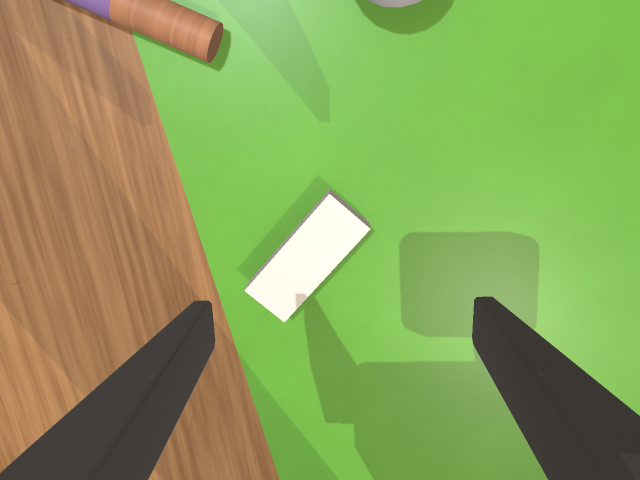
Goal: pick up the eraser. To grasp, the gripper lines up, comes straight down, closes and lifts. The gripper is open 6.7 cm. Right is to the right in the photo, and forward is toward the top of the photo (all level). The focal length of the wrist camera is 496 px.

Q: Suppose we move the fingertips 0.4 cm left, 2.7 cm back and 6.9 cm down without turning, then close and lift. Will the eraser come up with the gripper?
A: No.
